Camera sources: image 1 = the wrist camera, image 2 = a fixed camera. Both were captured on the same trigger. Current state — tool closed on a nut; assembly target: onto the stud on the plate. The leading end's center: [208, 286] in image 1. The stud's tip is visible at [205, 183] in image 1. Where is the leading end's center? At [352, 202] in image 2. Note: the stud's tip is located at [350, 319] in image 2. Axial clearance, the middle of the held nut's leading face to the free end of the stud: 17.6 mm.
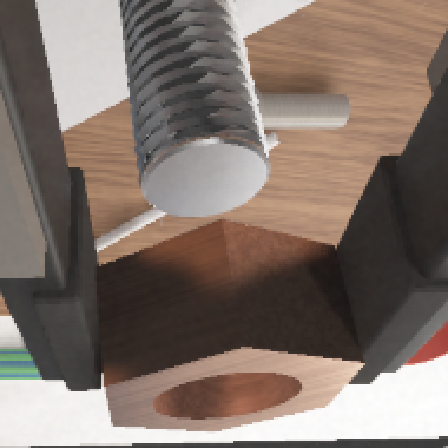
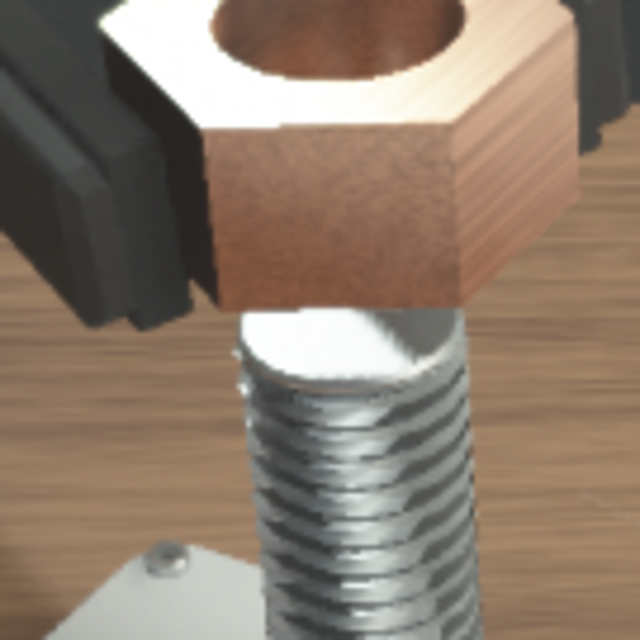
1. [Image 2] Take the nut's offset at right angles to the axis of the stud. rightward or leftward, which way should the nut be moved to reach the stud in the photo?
leftward
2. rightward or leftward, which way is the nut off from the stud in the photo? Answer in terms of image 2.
rightward
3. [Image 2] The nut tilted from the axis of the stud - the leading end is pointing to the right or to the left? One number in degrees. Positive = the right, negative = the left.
0.0
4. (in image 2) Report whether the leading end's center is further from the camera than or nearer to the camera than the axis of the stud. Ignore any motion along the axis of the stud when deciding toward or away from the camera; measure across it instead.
Nearer
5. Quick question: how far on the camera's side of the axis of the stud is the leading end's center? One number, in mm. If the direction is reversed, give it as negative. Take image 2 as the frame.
+5.9
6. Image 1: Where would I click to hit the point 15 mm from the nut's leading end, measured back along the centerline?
[221, 366]
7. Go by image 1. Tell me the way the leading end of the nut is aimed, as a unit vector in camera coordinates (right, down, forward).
[-0.08, -0.90, 0.43]
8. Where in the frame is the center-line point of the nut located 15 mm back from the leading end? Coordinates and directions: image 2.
[342, 69]
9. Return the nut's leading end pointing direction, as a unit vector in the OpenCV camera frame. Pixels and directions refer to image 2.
[-0.02, 0.82, 0.58]
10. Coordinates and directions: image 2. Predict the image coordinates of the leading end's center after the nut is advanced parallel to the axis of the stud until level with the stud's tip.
[364, 351]
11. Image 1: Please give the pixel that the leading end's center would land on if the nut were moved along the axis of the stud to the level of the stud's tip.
[195, 202]
